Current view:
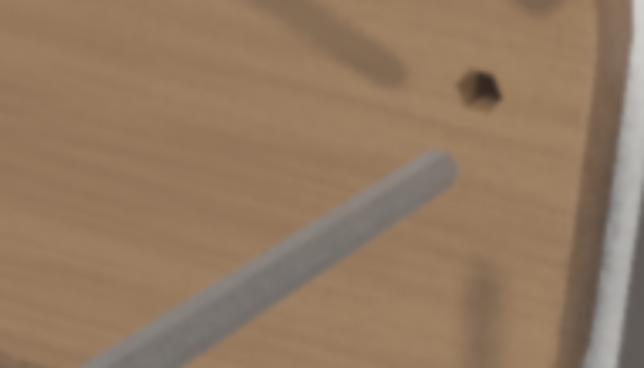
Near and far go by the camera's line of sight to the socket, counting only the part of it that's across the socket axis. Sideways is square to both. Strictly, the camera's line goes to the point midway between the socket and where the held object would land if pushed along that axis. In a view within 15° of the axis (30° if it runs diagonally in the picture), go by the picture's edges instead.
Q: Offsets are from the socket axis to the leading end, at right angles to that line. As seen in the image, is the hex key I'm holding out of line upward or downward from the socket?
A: downward
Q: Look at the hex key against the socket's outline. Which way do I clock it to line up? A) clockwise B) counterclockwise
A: A
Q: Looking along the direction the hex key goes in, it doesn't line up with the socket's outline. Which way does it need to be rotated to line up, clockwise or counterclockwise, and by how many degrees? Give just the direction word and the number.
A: clockwise 14
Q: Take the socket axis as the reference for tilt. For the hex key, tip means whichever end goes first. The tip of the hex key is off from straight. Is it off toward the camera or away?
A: away
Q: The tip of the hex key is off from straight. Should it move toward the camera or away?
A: toward
